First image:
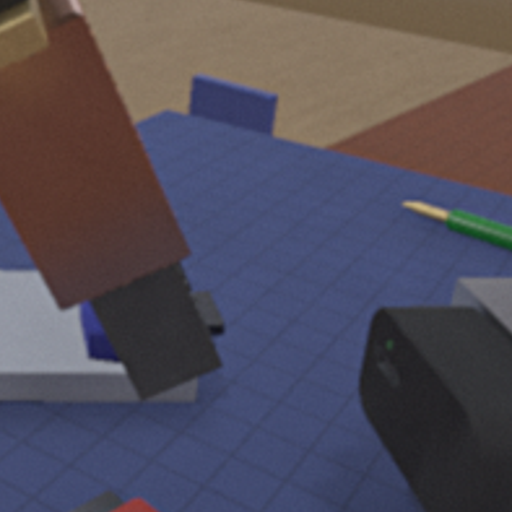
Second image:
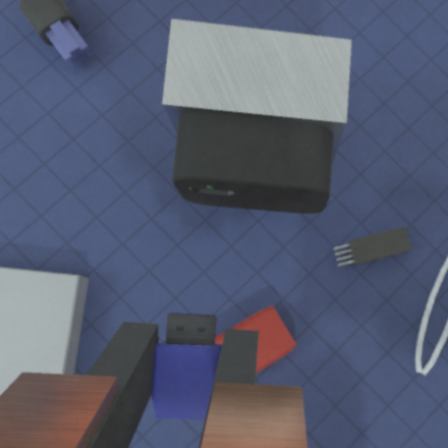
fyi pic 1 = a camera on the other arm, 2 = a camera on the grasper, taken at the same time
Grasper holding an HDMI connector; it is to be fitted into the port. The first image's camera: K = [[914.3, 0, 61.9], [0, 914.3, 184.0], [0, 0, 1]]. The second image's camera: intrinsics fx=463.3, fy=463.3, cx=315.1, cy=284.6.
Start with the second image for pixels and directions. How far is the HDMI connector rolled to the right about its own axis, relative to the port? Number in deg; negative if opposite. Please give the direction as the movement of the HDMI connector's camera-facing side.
2

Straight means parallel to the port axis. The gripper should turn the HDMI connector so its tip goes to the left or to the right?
So the tip goes to the right.

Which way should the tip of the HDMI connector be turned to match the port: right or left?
Right

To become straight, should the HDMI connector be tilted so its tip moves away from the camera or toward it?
It should be tilted so its tip moves away from the camera.

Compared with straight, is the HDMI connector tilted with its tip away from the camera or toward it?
It's tilted with its tip toward the camera.

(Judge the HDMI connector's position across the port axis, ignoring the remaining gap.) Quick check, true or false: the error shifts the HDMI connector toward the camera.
True

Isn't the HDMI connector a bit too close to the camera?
Yes
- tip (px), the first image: [217, 315]
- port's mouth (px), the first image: [386, 364]
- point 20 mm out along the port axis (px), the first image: [304, 365]
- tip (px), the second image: [192, 314]
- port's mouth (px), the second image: [212, 191]
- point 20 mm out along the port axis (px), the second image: [206, 249]
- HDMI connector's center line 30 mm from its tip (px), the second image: [186, 414]
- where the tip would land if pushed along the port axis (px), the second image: [205, 178]
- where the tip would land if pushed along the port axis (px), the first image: [397, 314]

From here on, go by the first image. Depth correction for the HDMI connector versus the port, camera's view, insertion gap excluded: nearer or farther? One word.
farther

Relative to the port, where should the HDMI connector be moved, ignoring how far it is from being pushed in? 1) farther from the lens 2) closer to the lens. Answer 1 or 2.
1

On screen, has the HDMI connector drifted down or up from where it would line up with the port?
Up

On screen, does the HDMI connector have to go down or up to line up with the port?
Down
